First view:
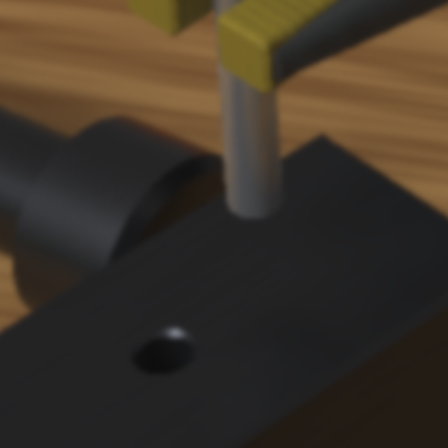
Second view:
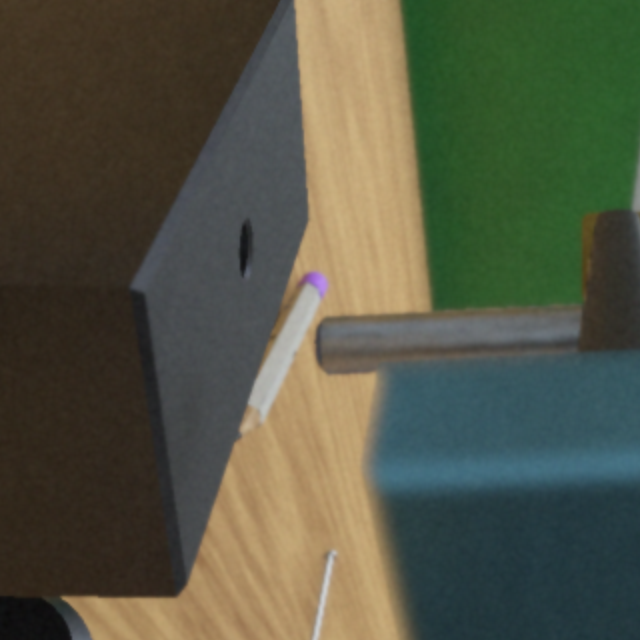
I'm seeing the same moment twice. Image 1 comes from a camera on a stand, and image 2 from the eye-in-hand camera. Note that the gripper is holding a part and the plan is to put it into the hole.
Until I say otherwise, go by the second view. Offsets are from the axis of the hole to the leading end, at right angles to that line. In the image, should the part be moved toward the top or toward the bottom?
Top
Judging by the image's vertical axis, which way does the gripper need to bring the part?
Up
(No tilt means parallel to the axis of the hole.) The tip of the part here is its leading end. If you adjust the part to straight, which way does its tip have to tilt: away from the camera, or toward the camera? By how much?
Toward the camera, 4 degrees
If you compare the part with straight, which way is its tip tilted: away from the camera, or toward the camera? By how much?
Away from the camera, 4 degrees
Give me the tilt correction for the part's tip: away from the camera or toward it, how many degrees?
Toward the camera, 4°
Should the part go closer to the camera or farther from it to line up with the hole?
Farther
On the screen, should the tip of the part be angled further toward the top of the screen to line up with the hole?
Yes
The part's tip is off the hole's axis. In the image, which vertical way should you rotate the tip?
Up
